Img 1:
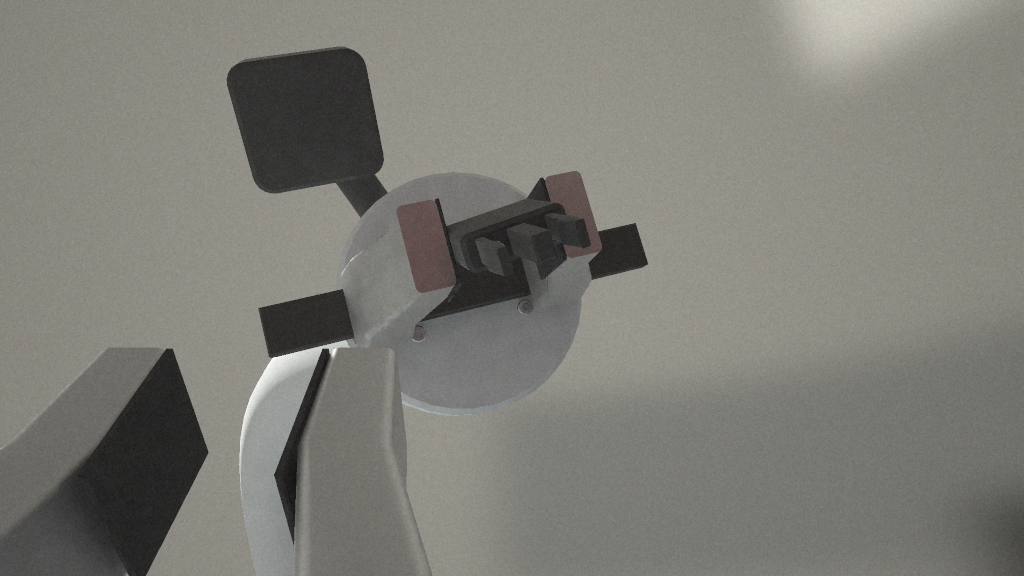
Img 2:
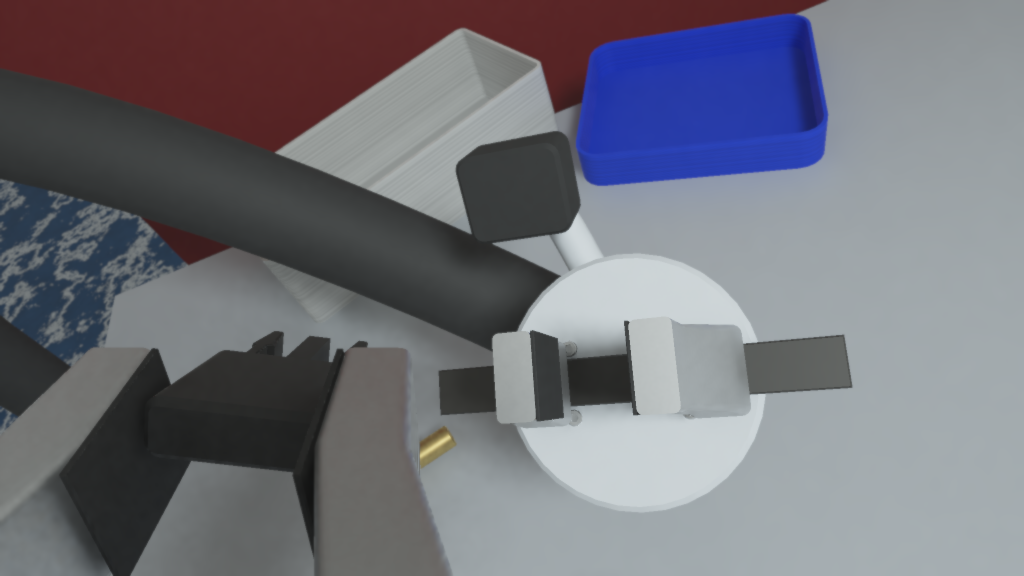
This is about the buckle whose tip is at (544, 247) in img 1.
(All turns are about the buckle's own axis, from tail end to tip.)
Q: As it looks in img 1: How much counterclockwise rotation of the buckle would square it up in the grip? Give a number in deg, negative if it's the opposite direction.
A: -7
